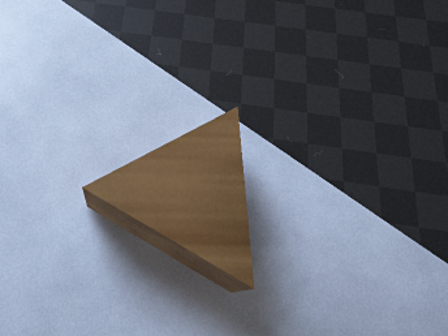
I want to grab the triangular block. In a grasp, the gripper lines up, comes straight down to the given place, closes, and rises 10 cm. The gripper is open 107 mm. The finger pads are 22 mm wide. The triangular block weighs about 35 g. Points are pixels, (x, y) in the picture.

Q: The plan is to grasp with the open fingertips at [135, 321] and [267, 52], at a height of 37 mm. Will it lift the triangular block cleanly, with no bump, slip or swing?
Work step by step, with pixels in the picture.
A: Way in: clear.
Between the pads: nothing. They close 4 mm short of it.
Answer: No.
